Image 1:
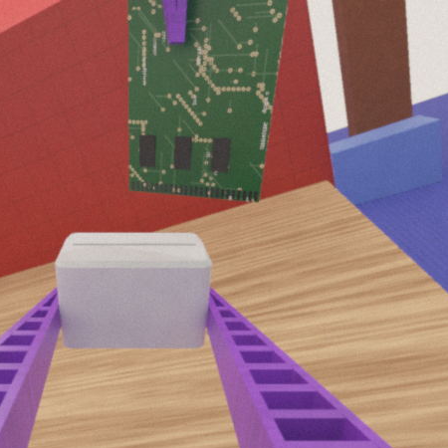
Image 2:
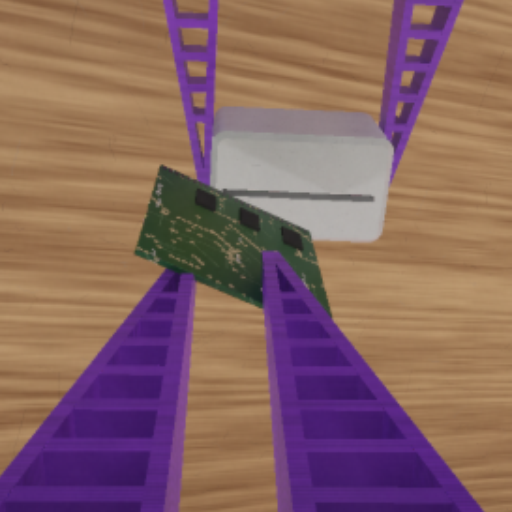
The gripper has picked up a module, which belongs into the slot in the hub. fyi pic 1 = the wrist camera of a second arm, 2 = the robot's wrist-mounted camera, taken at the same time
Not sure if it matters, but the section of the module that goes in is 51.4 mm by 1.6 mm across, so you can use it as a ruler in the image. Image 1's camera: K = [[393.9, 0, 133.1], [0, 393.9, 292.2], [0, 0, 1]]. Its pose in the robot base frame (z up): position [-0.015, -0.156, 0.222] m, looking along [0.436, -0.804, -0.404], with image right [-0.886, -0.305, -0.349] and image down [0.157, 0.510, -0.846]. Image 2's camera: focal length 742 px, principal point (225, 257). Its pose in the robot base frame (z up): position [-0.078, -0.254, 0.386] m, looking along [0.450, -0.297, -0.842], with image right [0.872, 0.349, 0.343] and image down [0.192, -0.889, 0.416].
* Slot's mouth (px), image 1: (134, 244)
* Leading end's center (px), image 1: (190, 196)
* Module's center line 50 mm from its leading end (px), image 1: (200, 44)
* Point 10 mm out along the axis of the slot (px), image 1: (134, 221)
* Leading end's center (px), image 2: (235, 200)
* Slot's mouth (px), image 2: (298, 195)
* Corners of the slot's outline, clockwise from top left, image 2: (221, 189), (374, 196), (373, 202), (221, 195)
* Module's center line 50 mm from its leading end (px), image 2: (237, 267)
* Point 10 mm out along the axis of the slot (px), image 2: (300, 206)
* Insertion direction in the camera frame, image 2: [0.01, -0.41, 0.91]
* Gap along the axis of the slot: 21.4 mm
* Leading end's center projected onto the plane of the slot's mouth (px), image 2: (235, 178)
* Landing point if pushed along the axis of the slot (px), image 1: (187, 248)
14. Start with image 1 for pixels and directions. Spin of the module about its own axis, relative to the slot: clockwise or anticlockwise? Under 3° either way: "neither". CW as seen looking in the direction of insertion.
Clockwise
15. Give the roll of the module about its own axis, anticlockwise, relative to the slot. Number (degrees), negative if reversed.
-23
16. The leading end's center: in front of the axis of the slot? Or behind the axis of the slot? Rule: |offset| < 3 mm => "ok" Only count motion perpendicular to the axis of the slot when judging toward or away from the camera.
In front
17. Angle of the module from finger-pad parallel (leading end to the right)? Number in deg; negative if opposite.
0
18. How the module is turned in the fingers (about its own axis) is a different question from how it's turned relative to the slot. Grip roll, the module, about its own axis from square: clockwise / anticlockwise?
Clockwise
